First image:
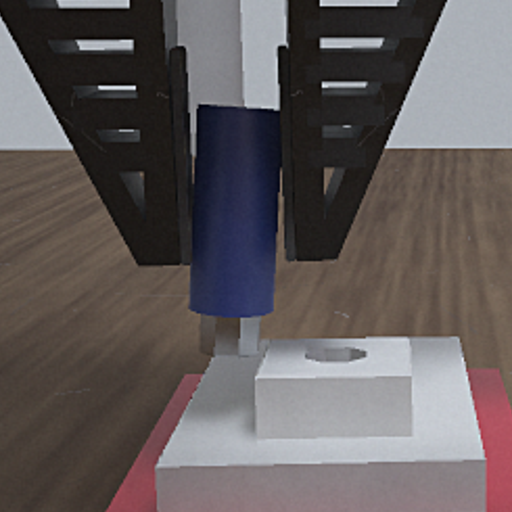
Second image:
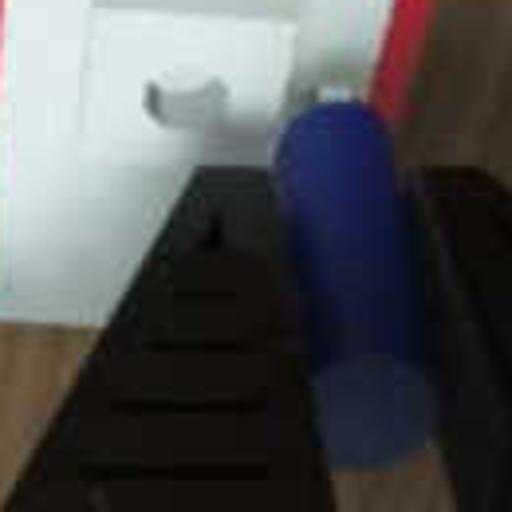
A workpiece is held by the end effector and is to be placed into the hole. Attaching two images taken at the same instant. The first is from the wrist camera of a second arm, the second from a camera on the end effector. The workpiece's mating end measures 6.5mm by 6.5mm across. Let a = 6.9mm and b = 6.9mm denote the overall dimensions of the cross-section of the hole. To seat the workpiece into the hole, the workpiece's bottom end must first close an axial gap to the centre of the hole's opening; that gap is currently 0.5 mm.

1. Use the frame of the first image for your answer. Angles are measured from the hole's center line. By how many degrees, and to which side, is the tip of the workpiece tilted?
5° to the left

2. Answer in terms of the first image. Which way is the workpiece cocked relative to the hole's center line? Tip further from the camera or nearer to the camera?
Nearer

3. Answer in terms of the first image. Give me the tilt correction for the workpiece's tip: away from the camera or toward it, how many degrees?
Away from the camera, 3°
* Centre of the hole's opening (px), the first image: (336, 354)
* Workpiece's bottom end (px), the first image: (229, 352)
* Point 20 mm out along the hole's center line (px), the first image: (332, 180)
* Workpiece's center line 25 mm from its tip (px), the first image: (239, 131)
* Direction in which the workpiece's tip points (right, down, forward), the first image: [-0.07, 0.99, 0.14]
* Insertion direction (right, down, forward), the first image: [0.00, 0.98, 0.21]
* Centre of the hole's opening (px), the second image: (185, 98)
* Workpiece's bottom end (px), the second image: (327, 113)
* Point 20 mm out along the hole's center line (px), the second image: (205, 290)
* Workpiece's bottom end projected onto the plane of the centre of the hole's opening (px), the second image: (326, 109)
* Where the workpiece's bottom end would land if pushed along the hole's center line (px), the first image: (229, 356)
